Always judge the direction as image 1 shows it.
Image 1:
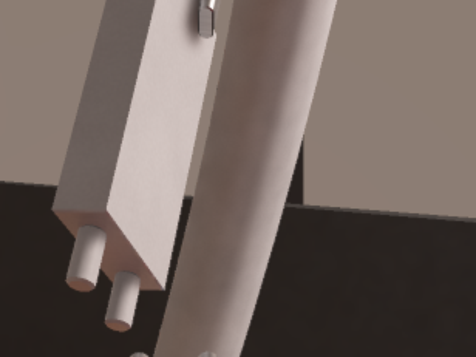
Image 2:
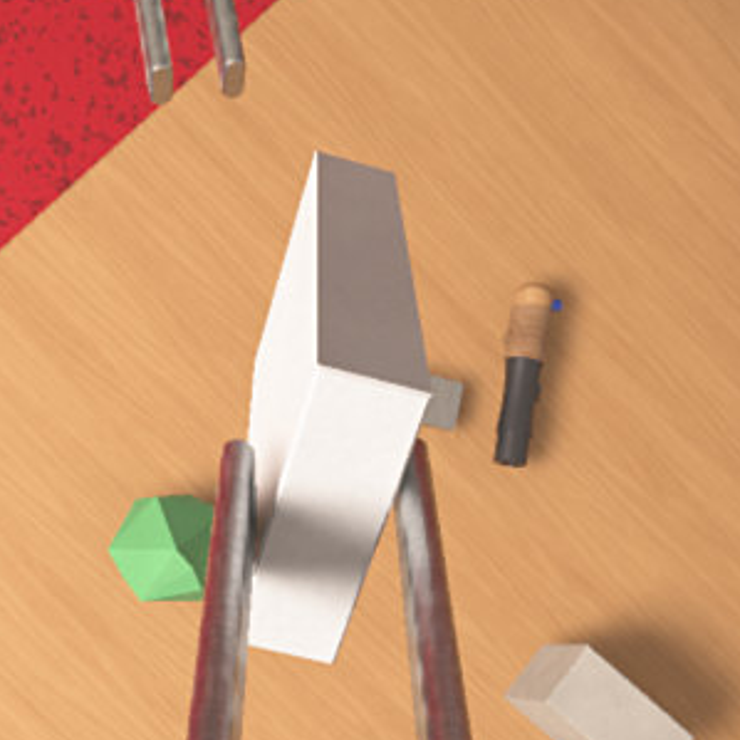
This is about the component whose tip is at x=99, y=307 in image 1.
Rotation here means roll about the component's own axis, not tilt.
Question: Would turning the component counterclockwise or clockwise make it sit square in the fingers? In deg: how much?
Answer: 17 degrees clockwise
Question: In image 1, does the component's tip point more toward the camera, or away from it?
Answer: Toward
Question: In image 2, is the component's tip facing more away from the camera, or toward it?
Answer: Away
